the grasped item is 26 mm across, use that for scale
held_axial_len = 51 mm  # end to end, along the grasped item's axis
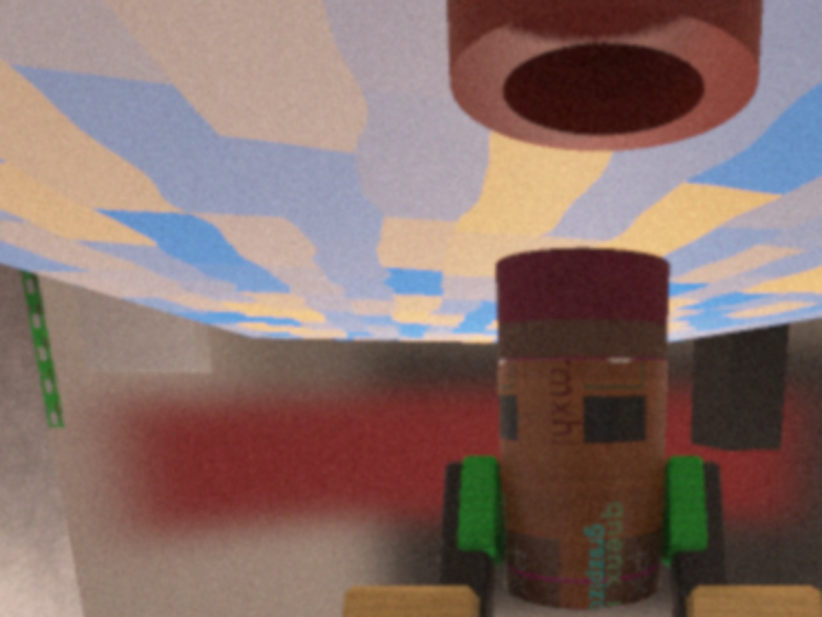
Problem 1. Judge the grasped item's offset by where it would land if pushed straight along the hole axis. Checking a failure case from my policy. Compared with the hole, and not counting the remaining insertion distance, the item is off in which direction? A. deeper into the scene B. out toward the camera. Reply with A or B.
A

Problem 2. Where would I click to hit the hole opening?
(603, 96)

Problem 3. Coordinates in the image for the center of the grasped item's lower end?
(582, 264)

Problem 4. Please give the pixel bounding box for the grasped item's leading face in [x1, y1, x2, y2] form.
[495, 245, 670, 278]

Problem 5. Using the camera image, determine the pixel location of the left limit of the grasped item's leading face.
(496, 264)

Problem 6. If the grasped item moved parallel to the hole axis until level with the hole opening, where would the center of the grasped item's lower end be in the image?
(582, 118)
